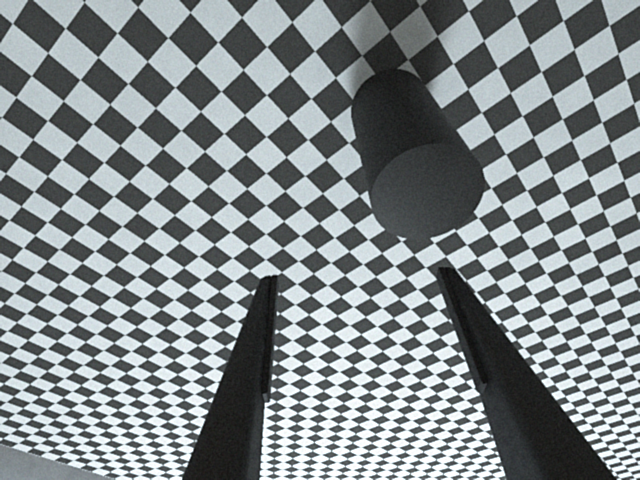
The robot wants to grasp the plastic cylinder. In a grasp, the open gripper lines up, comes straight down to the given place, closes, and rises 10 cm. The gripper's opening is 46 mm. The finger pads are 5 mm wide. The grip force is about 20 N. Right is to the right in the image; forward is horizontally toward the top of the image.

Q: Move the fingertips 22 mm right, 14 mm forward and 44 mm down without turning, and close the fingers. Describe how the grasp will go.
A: It's held firmly, and lifts cleanly.

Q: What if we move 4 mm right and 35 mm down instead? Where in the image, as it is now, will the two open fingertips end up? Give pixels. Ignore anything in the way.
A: (294, 209) and (422, 203)

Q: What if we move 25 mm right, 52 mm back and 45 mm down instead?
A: (345, 288) and (444, 284)
